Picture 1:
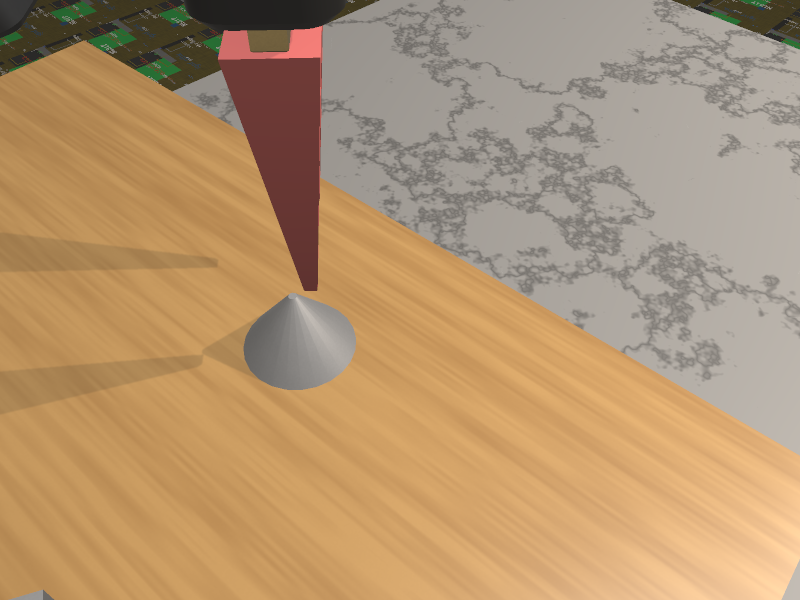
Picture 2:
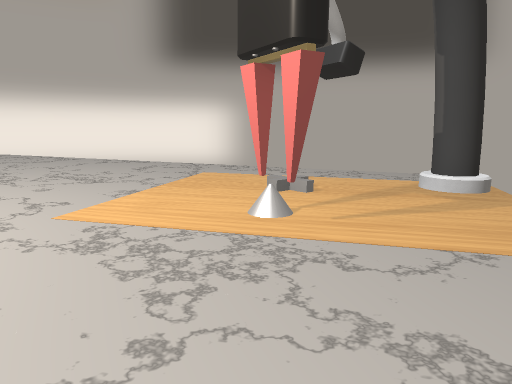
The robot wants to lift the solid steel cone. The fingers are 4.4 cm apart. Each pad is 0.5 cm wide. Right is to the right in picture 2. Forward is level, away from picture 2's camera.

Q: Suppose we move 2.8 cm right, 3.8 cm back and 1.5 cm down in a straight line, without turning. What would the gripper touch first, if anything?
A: Nothing
